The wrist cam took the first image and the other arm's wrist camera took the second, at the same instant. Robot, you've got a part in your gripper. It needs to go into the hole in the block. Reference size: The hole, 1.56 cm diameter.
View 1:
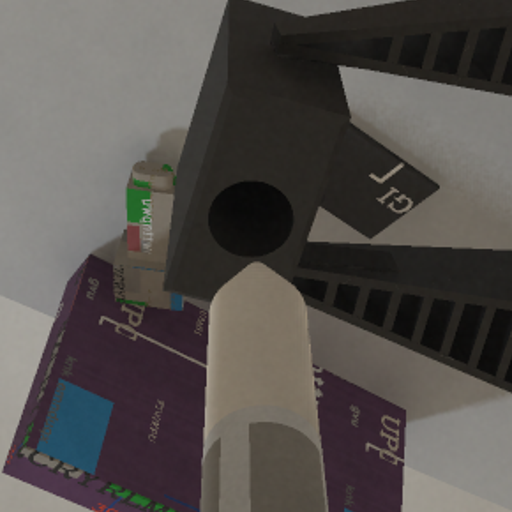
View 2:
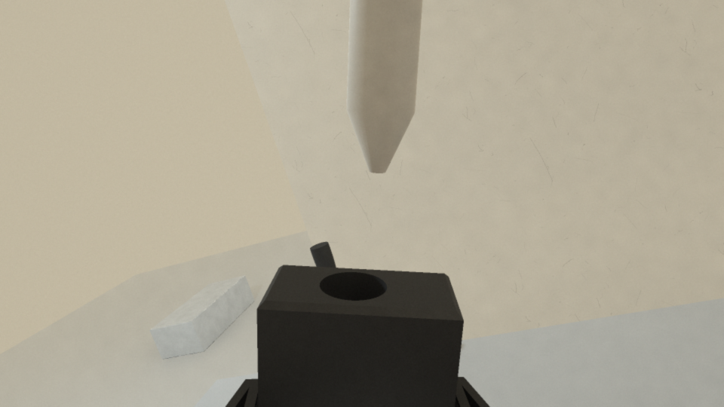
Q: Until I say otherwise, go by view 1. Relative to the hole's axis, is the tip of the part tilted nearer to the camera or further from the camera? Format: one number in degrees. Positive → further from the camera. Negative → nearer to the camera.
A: 0
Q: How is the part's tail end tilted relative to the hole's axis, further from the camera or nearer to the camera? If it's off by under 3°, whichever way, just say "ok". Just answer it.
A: ok
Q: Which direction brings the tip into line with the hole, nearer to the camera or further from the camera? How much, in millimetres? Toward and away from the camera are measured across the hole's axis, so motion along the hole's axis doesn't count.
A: 4.2 mm further
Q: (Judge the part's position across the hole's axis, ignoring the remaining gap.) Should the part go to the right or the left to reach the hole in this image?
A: The left
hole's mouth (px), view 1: (250, 219)
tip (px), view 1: (256, 272)
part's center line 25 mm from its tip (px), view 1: (259, 361)
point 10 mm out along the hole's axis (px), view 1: (251, 245)
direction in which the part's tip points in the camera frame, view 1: [-0.04, -0.40, 0.92]
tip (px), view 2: (377, 171)
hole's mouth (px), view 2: (353, 285)
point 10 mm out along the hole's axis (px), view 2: (355, 244)
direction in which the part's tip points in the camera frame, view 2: [-0.04, 0.97, 0.26]
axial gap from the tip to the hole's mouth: 26.8 mm
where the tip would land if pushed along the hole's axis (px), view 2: (371, 285)
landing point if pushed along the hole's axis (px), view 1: (254, 198)
